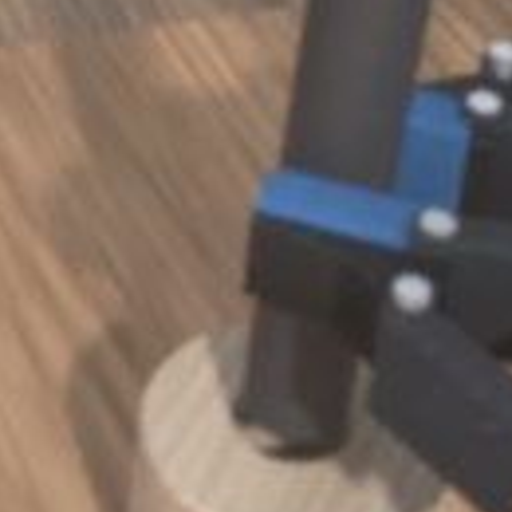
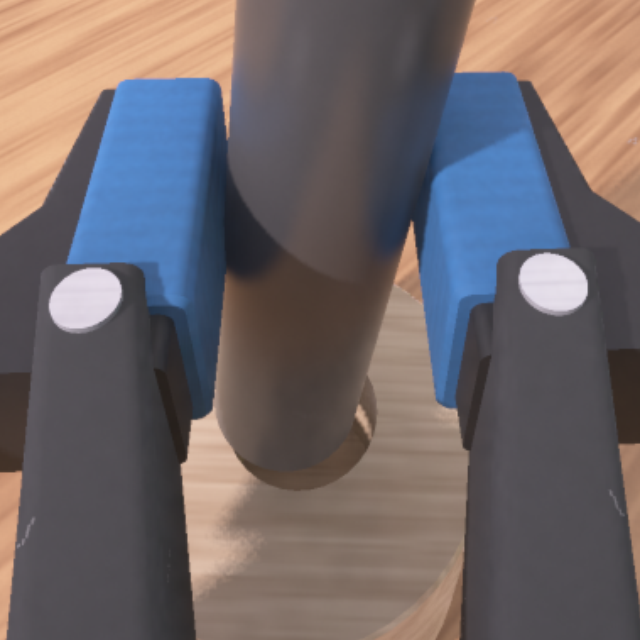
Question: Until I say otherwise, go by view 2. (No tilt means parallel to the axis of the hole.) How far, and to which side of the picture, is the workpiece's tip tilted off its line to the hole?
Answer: 7.0° to the left

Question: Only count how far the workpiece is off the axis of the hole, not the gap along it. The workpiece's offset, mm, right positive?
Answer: -2 mm
